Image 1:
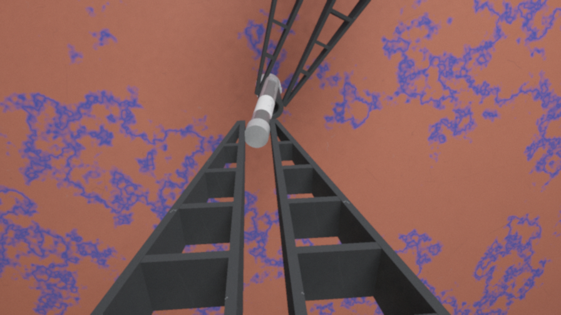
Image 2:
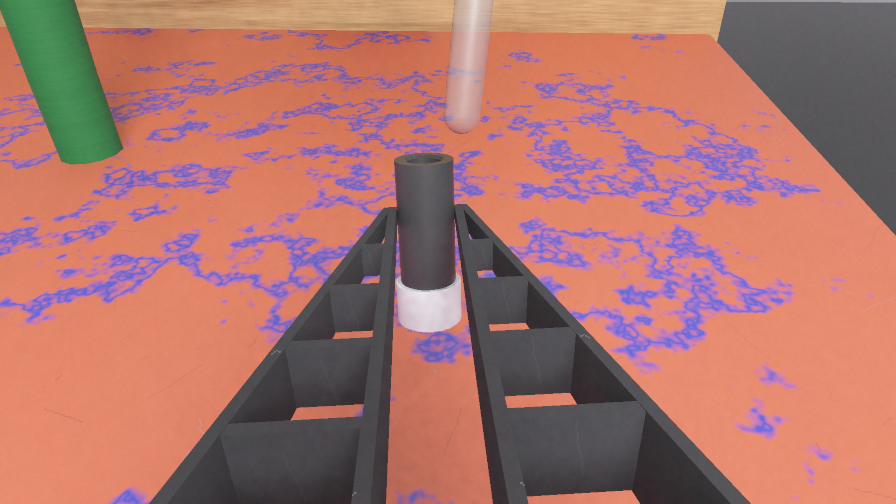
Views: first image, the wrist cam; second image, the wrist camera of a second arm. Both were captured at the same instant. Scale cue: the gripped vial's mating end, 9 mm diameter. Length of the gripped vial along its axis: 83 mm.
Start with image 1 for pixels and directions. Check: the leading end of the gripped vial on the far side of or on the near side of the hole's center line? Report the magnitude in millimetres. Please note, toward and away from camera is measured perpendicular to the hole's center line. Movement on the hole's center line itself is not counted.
Near side, 22 mm

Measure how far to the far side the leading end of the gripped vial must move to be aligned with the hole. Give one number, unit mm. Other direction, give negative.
22

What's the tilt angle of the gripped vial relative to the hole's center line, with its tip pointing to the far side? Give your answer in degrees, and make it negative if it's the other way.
1

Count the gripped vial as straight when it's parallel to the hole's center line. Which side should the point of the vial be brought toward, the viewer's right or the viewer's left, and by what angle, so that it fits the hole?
The viewer's left, 8°

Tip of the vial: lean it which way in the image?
Left

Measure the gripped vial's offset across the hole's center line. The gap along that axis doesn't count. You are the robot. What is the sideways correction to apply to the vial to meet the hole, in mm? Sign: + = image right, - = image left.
-4 mm

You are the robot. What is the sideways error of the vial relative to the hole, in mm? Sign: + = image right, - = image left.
+4 mm
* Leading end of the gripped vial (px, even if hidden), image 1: (272, 80)
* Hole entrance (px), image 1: (271, 108)
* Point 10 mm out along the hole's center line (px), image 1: (271, 113)
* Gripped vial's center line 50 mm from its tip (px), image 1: (264, 109)
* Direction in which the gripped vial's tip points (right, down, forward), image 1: [0.07, -0.48, 0.88]
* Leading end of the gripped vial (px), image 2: (459, 133)
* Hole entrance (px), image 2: (423, 158)
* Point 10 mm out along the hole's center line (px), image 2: (422, 123)
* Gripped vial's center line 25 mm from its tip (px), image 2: (471, 26)
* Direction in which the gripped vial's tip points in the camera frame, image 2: [-0.10, 0.95, 0.30]
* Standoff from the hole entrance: 11 mm
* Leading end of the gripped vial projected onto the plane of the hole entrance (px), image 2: (460, 175)
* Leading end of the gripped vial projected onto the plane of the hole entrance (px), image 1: (271, 76)
